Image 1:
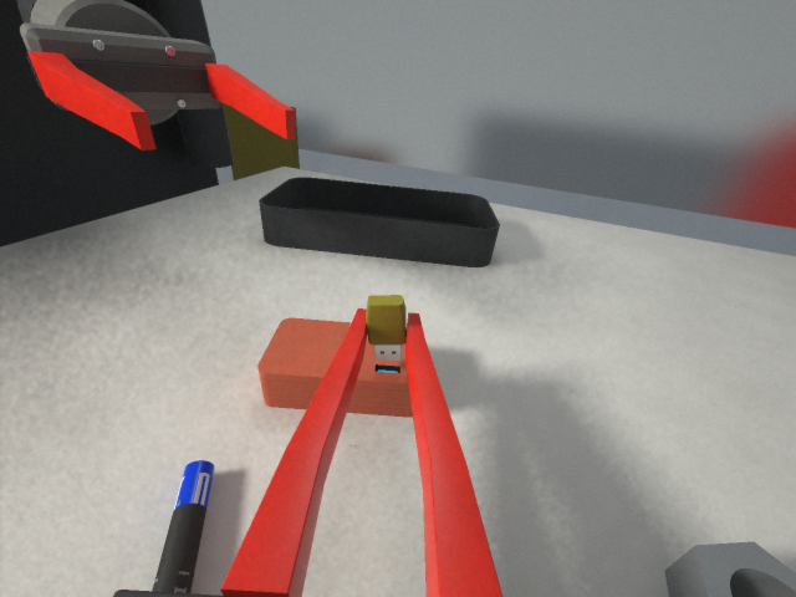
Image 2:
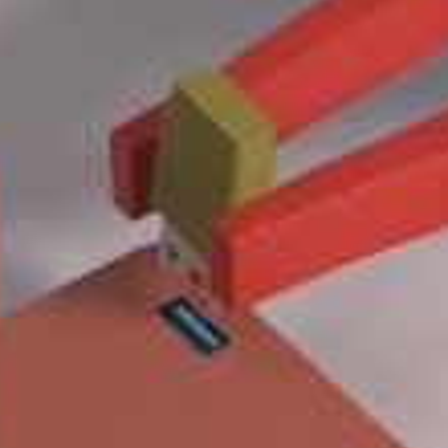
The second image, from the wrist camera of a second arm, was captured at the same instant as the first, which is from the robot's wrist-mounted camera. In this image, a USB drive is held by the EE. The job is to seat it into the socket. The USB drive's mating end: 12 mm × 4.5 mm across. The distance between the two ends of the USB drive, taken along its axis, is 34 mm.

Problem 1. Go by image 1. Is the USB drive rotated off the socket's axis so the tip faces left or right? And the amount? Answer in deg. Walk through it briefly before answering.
Tip at (388, 357)
30 mm back along its center line: (385, 308)
If it were straight, that would be at (393, 304)
The difference has a component of 7.6 px left
At about 2.37 px/mm, that's 7.6 / 2.37 = 3.2 mm
Its rear end leans asin(3.2 / 30) = 6° that way, so its tip points right
=> 6 degrees right

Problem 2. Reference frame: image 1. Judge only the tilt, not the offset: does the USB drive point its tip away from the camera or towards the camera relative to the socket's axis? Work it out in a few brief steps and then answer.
If it were straight, the USB drive would be seen about 48° from end-on
It's seen about 43° from end-on
Its rear end leans 48 - 43 = 5° towards the camera, so its tip points away from the camera
=> away
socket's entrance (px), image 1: (387, 368)
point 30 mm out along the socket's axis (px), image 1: (392, 318)
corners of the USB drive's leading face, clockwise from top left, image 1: (376, 353), (401, 353), (401, 360), (375, 360)
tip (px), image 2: (191, 288)
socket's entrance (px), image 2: (192, 325)
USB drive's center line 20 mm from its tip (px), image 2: (210, 184)
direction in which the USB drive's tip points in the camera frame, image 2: [-0.20, 0.75, 0.63]
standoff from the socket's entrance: 7.5 mm
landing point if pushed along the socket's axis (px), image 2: (192, 325)
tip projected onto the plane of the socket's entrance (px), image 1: (387, 368)
